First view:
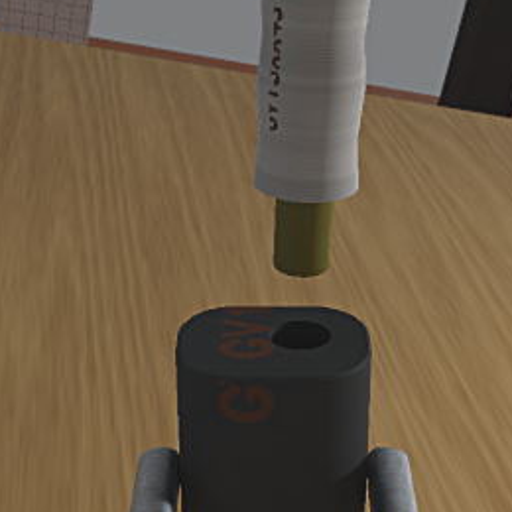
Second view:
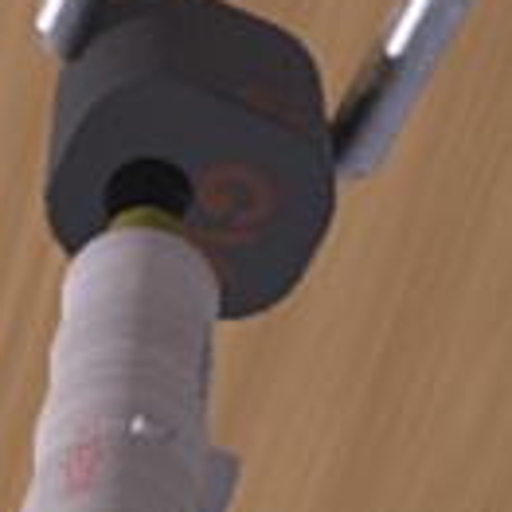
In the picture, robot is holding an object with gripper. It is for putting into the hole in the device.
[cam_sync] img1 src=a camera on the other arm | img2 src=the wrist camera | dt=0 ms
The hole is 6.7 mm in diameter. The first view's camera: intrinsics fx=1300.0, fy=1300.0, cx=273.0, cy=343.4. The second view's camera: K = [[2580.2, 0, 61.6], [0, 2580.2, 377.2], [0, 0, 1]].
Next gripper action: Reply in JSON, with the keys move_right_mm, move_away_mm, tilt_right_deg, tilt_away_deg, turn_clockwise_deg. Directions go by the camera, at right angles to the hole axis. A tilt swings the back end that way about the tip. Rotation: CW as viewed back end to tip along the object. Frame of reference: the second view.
{"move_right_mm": 0.1, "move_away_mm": 0.0, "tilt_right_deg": 2, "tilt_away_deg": 0, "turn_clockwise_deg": 0}
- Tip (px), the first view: (301, 266)
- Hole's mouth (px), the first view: (299, 334)
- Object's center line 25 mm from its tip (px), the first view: (313, 23)
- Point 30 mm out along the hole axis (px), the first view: (302, 54)
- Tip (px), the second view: (147, 244)
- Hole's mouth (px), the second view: (149, 198)
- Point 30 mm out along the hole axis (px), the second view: (145, 391)
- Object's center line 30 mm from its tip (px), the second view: (122, 452)
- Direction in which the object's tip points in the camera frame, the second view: [0.08, -0.46, 0.88]
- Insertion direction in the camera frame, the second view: [0.04, -0.46, 0.89]
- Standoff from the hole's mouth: 8.0 mm
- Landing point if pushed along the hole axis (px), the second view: (148, 198)
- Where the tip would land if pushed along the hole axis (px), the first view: (300, 334)
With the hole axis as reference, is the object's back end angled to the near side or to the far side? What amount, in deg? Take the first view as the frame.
Far side, 0.8 deg
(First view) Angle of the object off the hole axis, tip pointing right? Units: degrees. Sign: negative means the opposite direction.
-2.2
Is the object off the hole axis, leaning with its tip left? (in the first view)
Yes
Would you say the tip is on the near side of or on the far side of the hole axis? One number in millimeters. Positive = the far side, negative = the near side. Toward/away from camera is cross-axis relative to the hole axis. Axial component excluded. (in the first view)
0.0
